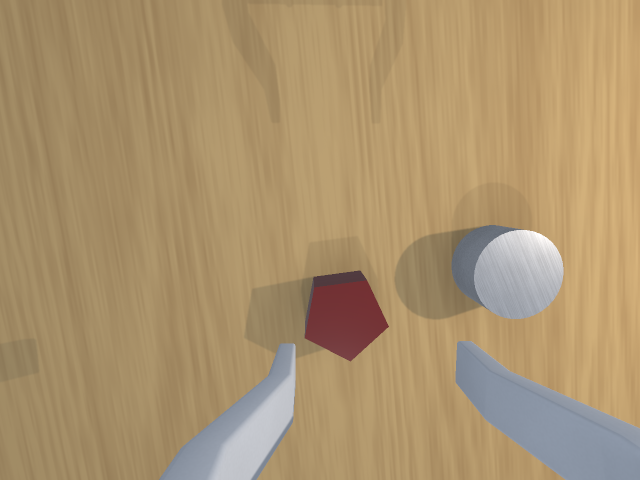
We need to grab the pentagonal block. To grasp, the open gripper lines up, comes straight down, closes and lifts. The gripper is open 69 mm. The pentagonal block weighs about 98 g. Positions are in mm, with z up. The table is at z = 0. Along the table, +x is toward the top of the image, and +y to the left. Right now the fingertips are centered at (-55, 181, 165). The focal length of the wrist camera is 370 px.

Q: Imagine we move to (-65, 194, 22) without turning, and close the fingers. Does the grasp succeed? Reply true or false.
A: false

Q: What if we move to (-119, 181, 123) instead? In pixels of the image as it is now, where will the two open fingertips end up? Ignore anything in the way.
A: (298, 438) and (421, 435)

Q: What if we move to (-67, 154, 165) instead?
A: (358, 390) and (516, 387)

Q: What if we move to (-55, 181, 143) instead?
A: (296, 344) and (438, 342)

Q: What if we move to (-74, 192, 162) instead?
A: (269, 402) and (426, 399)
